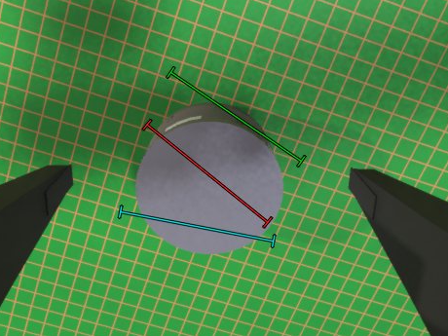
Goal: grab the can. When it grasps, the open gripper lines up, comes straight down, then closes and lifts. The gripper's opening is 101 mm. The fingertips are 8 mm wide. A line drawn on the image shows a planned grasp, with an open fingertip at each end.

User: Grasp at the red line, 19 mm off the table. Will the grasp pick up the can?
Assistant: Yes.
